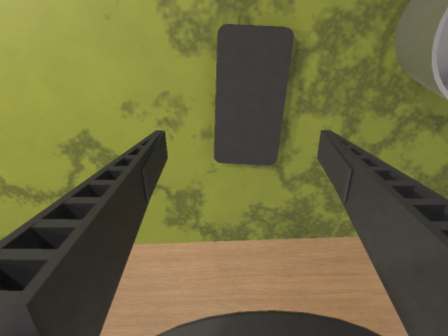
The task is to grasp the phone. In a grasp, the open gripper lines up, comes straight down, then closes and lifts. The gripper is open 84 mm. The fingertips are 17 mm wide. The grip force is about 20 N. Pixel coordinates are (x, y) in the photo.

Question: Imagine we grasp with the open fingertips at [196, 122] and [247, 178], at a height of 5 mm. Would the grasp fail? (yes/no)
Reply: yes
